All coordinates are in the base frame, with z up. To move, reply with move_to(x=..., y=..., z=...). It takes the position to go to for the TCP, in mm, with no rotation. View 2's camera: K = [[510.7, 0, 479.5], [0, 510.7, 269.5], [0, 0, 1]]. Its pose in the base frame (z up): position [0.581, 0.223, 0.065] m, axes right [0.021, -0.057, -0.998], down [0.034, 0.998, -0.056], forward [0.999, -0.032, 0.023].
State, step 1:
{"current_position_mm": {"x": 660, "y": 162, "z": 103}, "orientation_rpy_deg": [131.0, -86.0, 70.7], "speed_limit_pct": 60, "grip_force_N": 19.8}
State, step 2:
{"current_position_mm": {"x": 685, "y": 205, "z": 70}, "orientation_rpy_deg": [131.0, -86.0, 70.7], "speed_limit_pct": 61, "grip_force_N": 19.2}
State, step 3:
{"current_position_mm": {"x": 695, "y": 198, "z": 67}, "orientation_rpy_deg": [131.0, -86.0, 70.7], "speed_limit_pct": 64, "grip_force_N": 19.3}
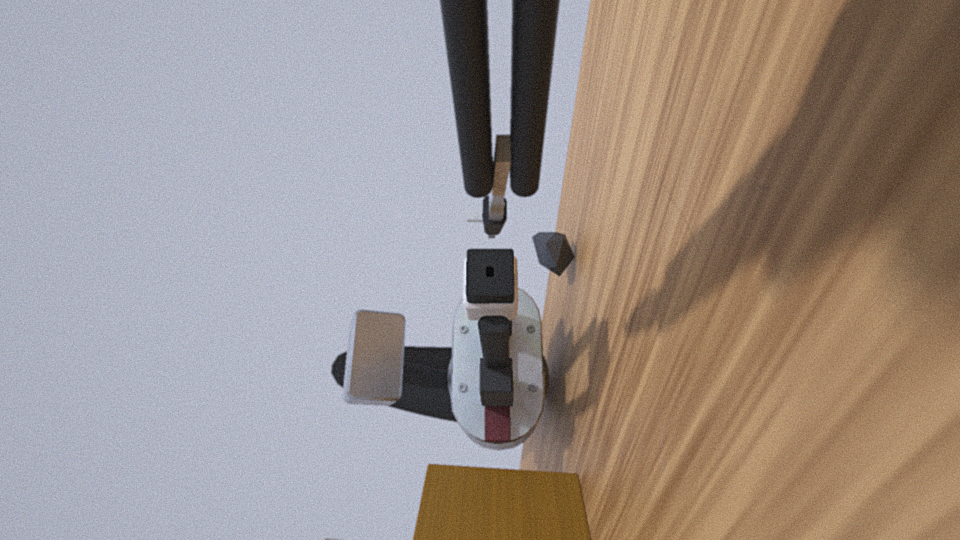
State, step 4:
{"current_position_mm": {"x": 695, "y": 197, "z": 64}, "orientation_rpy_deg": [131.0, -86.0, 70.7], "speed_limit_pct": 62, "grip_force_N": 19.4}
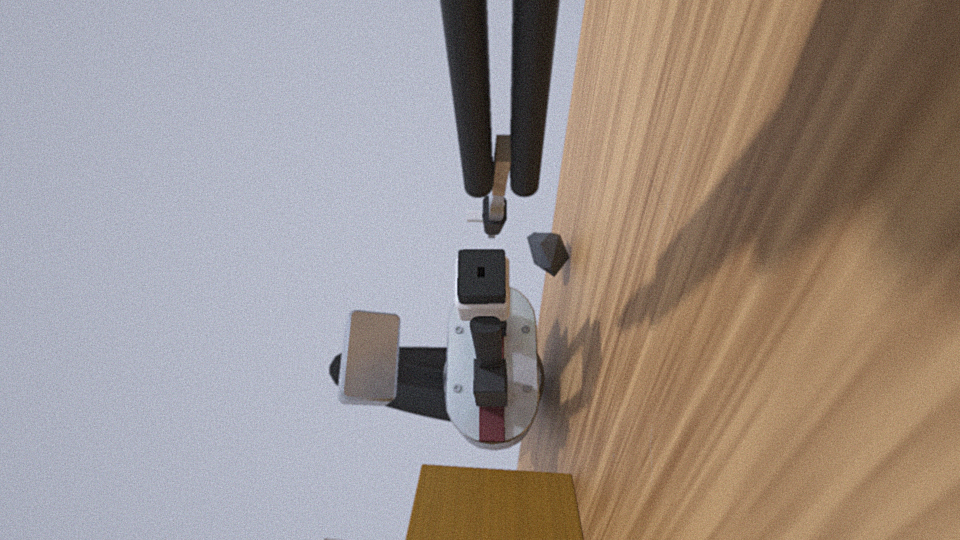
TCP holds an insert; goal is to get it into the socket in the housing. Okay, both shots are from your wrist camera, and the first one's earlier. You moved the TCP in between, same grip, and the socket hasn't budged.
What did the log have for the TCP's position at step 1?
{"x": 660, "y": 162, "z": 103}
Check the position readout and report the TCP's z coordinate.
64
